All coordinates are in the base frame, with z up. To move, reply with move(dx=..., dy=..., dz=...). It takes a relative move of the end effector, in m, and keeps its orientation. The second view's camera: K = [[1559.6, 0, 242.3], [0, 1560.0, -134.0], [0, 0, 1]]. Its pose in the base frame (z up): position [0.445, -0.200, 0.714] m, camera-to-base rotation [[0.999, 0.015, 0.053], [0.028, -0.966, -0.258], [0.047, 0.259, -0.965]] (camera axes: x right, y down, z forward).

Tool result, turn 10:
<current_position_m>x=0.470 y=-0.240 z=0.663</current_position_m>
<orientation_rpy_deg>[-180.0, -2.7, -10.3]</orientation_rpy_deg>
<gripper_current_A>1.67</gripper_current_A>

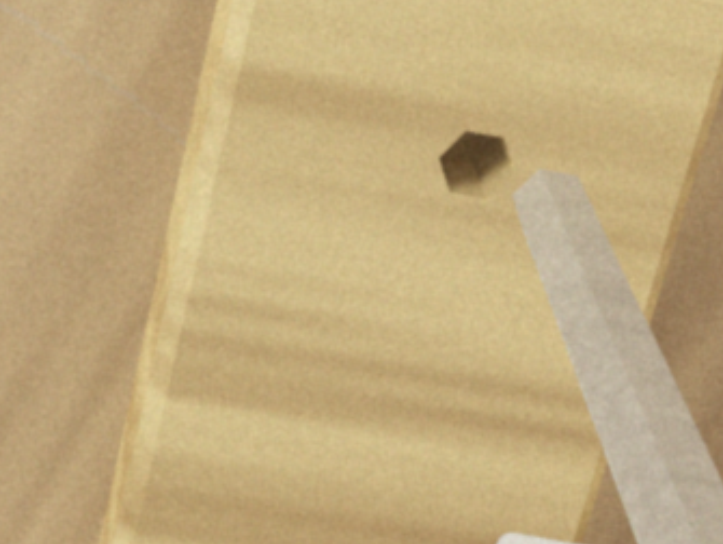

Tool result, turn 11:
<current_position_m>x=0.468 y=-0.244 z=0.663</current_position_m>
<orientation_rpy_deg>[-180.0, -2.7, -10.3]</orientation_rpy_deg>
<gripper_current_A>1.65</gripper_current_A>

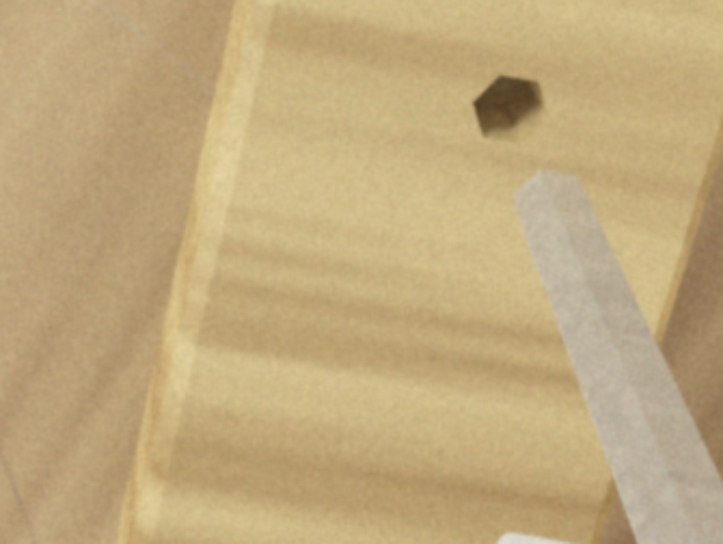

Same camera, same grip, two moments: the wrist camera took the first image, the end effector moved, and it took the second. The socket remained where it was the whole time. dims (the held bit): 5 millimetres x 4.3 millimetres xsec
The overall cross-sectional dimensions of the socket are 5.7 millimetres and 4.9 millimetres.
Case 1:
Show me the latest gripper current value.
1.65 A
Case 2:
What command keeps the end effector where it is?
move(dx=0.000, dy=0.000, dz=0.000)
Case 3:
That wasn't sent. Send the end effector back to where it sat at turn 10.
move(dx=0.002, dy=0.004, dz=0.000)
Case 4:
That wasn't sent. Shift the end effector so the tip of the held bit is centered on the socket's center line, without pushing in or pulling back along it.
move(dx=0.000, dy=0.001, dz=0.000)
